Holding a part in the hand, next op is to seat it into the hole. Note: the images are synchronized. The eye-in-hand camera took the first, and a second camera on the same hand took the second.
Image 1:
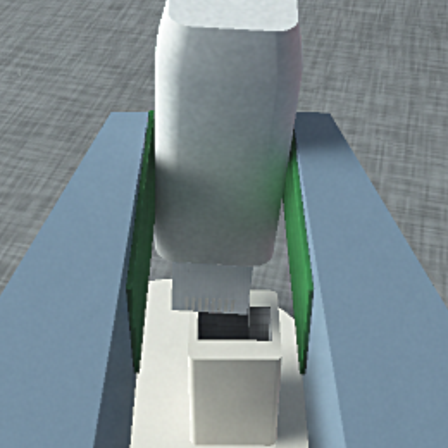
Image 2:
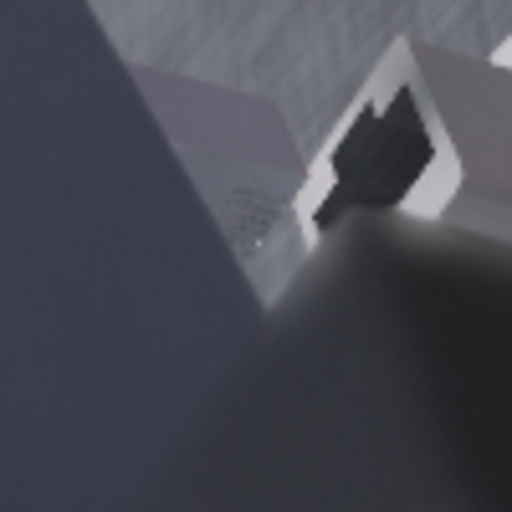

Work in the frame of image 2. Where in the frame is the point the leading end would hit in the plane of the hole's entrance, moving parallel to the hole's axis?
[339, 230]
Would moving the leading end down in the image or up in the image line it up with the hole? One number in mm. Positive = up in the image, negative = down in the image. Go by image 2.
3.1
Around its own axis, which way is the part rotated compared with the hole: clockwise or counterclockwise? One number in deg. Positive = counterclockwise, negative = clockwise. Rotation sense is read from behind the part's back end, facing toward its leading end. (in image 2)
-1.1
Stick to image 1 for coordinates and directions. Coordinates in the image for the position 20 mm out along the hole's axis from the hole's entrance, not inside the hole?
[235, 231]
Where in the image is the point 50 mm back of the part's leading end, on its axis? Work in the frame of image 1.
[230, 38]
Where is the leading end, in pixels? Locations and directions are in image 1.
[209, 295]
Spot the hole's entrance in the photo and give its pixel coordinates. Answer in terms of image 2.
[371, 186]
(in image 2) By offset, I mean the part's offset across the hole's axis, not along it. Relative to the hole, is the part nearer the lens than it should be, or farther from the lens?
Farther
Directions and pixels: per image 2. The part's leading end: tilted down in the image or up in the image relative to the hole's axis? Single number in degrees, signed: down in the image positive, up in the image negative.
-1.7
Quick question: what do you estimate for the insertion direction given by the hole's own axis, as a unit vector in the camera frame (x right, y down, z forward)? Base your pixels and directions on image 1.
[0.01, 0.83, 0.56]
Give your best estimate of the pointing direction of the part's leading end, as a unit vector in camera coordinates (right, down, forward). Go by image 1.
[-0.04, 0.75, 0.66]
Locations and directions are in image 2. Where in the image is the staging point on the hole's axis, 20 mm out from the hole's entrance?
[71, 99]
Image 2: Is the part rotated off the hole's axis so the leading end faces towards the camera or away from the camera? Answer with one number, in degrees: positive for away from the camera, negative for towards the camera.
7.7
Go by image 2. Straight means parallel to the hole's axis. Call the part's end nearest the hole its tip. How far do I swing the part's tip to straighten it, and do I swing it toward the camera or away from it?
7.7°, toward the camera
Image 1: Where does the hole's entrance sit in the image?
[234, 323]
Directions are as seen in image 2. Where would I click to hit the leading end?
[246, 204]
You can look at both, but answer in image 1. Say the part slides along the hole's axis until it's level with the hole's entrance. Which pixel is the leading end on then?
[209, 322]
